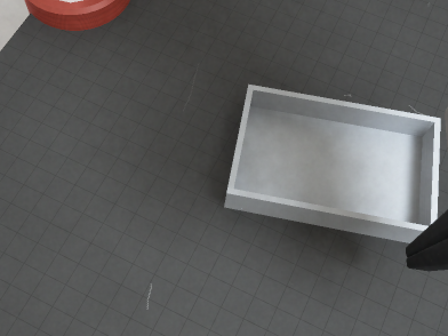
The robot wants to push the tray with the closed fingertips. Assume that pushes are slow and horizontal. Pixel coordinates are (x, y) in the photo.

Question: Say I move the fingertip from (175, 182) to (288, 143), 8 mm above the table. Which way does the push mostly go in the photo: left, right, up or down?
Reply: right

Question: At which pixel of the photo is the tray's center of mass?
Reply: (331, 165)

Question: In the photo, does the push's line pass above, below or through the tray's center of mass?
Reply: Above it

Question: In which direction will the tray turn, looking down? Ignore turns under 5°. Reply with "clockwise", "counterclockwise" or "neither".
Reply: clockwise
